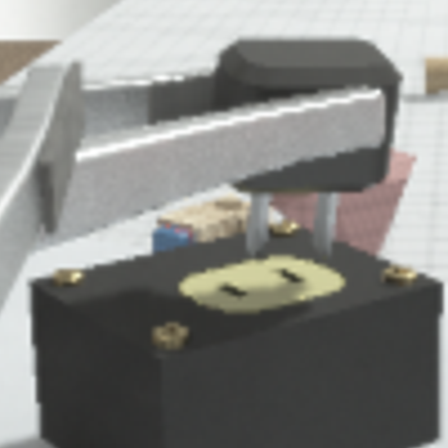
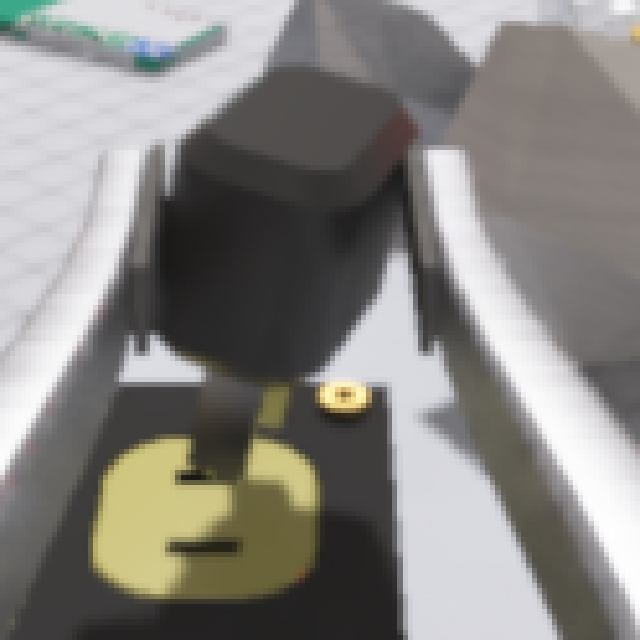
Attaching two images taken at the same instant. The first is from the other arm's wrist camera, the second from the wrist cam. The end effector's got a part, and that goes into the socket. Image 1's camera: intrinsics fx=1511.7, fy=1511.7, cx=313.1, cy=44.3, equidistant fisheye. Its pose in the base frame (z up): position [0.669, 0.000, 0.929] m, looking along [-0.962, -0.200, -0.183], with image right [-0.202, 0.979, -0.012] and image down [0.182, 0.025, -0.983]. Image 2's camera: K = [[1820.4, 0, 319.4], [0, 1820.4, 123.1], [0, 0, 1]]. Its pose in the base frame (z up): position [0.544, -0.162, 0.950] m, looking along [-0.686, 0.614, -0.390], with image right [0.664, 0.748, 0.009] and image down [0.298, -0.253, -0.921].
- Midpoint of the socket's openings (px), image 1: (261, 282)
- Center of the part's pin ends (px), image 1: (287, 253)
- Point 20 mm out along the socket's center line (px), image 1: (259, 177)
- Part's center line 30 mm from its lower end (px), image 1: (306, 100)
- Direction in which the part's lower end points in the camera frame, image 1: [-0.11, 0.94, 0.33]
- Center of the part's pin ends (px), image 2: (236, 445)
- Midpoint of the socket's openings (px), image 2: (207, 511)
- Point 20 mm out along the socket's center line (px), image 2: (204, 346)
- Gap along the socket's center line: 5.7 mm
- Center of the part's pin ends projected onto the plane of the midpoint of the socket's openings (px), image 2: (236, 490)
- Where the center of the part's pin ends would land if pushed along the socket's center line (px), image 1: (288, 282)

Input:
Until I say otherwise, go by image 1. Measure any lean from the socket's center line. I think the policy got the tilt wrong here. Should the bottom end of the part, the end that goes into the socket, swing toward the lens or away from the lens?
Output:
toward

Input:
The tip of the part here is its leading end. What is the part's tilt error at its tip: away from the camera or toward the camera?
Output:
The tip is off by 9° away from the camera.

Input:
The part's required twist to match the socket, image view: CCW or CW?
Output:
CCW

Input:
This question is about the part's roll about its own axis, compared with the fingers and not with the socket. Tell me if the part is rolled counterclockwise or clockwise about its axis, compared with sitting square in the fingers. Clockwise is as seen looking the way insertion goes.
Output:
Clockwise

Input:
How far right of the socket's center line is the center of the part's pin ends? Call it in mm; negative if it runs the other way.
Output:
4.9

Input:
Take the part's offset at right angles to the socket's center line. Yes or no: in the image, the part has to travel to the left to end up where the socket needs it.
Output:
Yes

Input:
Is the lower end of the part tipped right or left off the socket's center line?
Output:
Left

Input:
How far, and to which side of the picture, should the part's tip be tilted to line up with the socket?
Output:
7° to the right

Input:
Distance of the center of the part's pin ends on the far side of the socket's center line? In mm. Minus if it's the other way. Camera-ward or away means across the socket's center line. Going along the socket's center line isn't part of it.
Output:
-0.2

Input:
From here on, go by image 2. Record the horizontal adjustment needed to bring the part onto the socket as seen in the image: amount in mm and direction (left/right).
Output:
3.1 mm left

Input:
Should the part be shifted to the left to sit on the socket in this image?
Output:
Yes
